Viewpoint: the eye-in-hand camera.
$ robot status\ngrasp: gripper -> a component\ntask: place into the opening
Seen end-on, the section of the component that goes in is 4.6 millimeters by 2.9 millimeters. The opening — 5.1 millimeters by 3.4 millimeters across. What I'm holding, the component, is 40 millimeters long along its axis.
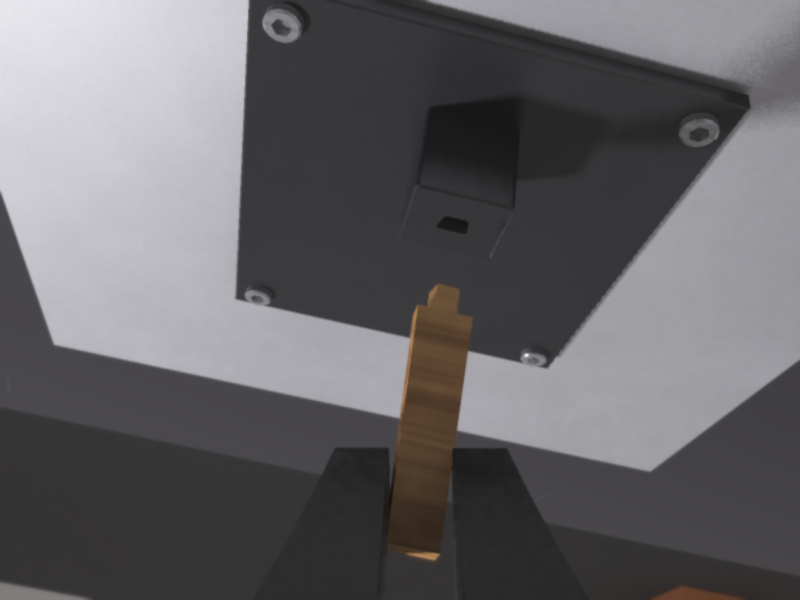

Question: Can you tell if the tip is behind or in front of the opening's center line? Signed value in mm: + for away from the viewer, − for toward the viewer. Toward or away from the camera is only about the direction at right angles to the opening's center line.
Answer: 1.7
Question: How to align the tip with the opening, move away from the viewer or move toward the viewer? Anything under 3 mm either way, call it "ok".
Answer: ok
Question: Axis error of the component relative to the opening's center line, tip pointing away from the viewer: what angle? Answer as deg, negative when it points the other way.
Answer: 2
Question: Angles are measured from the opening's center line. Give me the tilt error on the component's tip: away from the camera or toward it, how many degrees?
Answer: Away from the camera, 2°
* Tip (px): (446, 291)
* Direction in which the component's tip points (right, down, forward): [0.14, -0.80, 0.58]
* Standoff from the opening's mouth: 11.5 mm
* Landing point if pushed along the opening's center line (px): (453, 231)
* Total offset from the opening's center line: 1.7 mm
